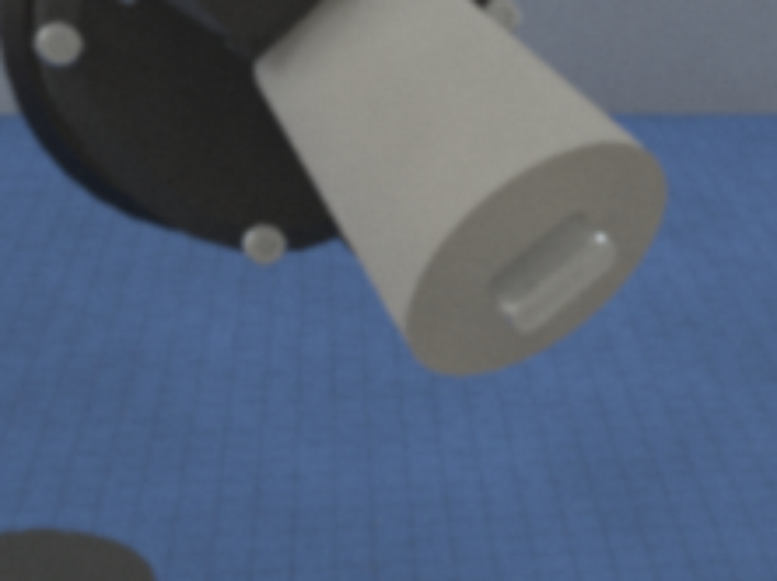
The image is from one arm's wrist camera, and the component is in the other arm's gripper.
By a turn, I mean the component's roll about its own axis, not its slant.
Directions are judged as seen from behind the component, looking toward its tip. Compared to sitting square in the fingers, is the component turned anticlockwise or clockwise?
anticlockwise
